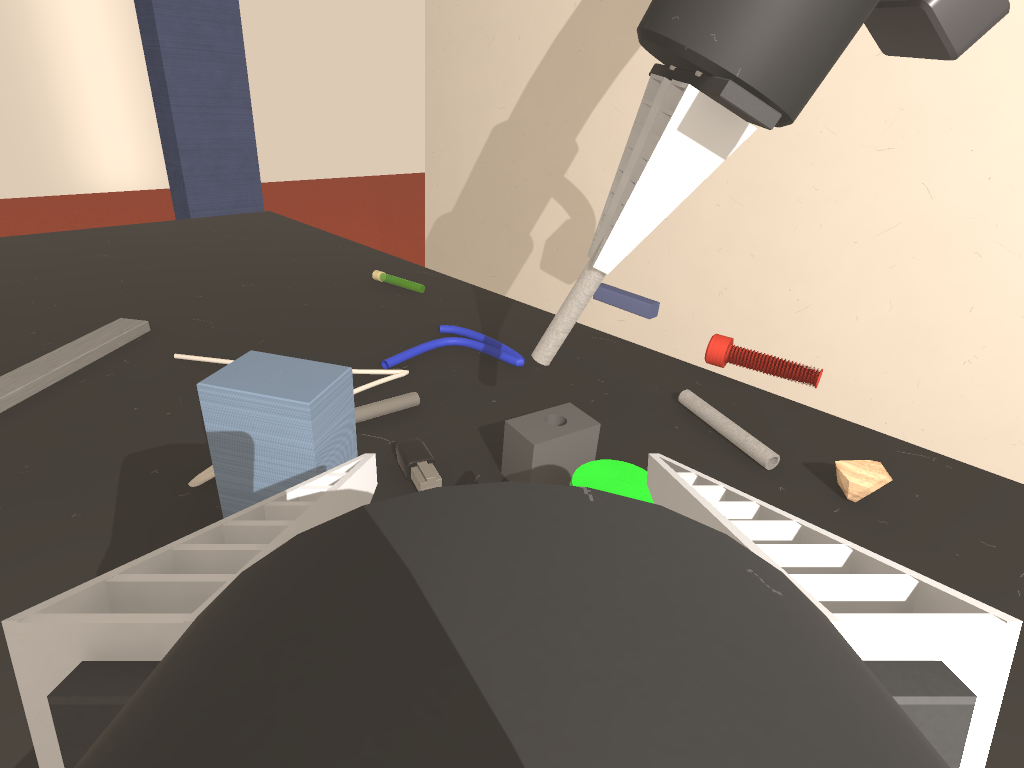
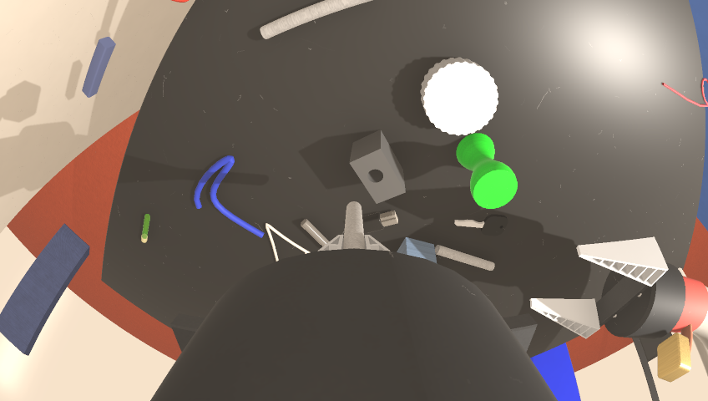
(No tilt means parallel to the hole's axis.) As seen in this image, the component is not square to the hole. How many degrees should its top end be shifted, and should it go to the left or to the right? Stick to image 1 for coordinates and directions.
24 degrees, to the left
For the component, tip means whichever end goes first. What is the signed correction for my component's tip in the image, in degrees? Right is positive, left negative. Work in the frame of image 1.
24°
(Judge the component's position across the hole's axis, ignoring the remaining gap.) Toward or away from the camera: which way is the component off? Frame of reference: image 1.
Away from the camera
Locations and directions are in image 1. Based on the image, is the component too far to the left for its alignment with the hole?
Yes
